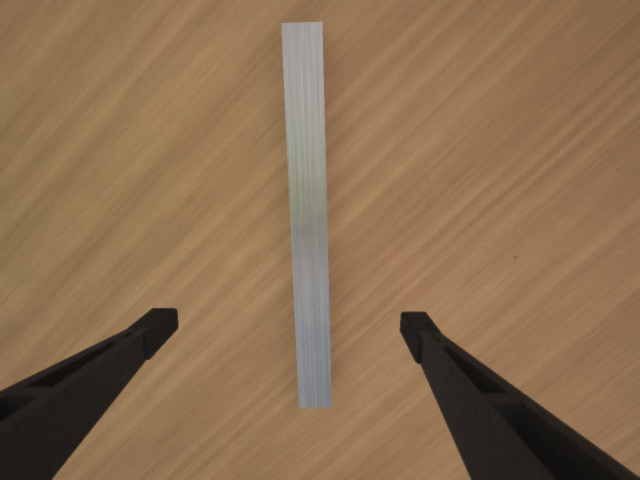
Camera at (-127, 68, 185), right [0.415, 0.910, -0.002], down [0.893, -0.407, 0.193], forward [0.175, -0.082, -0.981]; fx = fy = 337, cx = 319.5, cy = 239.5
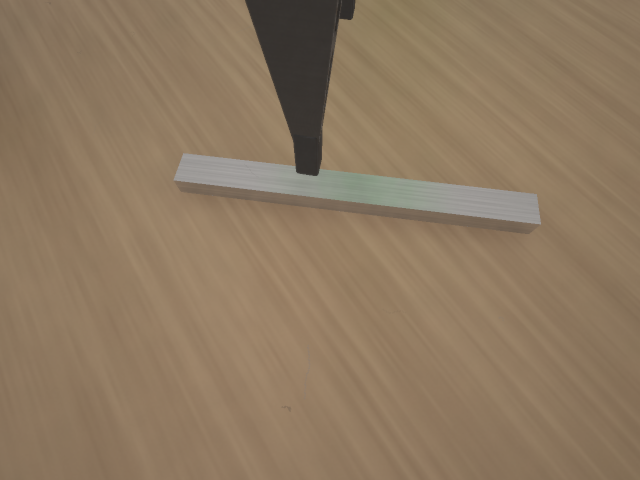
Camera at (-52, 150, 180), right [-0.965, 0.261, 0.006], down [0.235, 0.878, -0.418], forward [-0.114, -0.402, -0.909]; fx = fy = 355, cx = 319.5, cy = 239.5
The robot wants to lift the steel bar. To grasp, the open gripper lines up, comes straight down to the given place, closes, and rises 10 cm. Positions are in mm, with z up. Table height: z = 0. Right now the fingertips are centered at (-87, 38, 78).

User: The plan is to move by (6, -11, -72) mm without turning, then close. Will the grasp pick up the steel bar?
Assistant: Yes

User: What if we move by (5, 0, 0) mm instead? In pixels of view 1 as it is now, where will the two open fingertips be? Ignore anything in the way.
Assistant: (186, 330) and (406, 333)

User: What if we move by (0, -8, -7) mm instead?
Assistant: (168, 318) and (375, 320)

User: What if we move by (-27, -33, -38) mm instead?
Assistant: (118, 260) and (287, 262)

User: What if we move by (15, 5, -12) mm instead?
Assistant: (222, 334) and (418, 337)
